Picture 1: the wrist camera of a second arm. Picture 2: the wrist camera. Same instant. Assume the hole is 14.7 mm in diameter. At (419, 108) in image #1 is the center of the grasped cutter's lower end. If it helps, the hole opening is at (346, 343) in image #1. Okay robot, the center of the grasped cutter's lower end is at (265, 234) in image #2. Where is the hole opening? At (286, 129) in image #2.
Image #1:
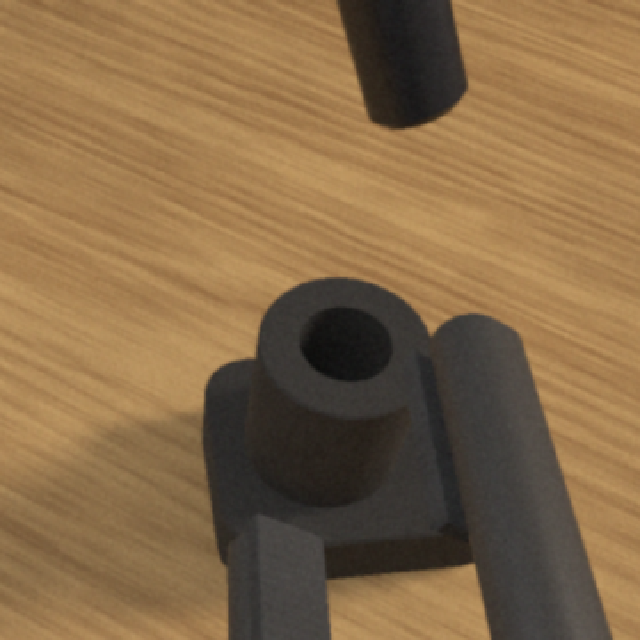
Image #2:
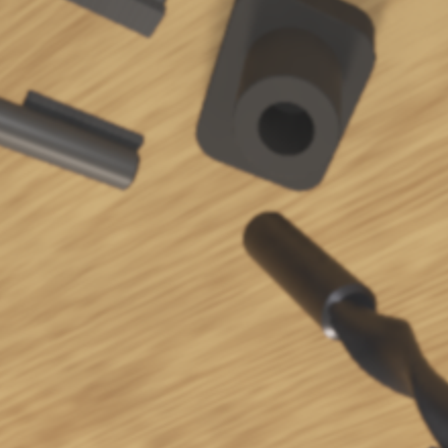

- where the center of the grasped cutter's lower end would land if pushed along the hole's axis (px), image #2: (280, 129)
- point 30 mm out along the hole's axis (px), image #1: (383, 202)
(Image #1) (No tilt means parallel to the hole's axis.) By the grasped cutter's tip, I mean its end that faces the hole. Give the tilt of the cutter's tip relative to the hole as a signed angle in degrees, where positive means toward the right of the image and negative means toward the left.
+27.5°
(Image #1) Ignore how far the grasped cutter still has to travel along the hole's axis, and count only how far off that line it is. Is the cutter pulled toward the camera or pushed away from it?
pulled
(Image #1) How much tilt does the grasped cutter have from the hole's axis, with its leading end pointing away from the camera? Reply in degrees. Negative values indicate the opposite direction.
-12.4
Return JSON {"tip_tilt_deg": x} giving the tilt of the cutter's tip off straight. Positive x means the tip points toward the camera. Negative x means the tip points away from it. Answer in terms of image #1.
{"tip_tilt_deg": 12.4}
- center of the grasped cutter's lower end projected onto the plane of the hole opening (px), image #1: (352, 350)
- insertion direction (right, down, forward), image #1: [-0.05, 0.50, 0.87]
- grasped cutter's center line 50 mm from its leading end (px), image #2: (374, 335)
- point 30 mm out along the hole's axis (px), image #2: (278, 194)
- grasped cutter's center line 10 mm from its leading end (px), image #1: (398, 23)
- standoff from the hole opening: 46 mm
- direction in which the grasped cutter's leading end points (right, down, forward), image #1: [0.35, 0.71, 0.61]
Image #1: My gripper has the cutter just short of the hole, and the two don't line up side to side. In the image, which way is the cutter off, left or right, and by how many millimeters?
Right, 1 mm
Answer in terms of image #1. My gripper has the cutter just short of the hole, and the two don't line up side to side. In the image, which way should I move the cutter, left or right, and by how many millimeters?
Left, 1 mm
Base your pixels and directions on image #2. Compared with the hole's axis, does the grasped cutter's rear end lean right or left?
right
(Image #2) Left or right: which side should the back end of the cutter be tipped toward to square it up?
Left
